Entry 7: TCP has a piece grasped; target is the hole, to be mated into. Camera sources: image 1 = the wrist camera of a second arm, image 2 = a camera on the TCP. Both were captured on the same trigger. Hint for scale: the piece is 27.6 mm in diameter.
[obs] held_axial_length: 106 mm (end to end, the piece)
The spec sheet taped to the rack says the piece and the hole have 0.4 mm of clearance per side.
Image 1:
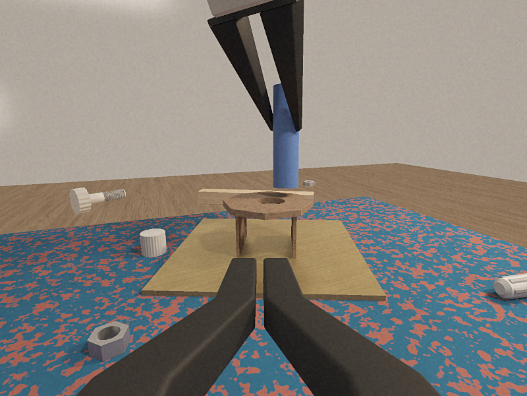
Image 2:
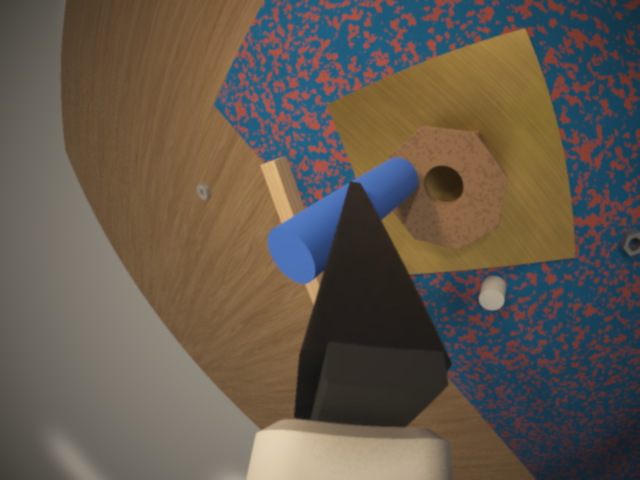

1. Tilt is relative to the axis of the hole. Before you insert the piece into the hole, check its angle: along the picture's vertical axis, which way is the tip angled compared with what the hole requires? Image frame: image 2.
Up

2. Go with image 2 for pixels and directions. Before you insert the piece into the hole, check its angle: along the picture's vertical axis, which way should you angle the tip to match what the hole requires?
Down

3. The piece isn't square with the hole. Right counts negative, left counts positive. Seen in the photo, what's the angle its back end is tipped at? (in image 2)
5°

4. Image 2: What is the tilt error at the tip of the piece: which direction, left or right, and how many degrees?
Right, 5°

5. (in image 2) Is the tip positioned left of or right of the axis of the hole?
left

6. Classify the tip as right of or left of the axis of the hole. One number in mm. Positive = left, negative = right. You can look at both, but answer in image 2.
29.1

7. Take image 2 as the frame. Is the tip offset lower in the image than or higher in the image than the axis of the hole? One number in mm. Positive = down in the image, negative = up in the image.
-2.0

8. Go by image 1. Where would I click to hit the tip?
x=285, y=187

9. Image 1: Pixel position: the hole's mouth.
x=271, y=201

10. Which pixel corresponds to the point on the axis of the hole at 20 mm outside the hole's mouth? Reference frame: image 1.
x=271, y=181

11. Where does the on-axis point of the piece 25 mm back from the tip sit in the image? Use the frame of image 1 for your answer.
x=285, y=164

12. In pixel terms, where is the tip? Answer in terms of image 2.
x=399, y=177

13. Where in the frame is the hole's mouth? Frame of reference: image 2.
x=443, y=185

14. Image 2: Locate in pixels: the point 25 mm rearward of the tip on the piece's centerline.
x=382, y=189

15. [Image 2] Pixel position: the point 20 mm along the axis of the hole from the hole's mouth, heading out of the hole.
x=436, y=195

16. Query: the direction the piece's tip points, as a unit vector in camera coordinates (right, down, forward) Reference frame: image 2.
[0.61, -0.46, 0.65]

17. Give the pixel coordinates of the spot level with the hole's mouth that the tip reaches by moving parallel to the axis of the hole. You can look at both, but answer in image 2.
x=403, y=173

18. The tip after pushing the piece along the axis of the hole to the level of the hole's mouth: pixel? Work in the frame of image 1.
x=285, y=195
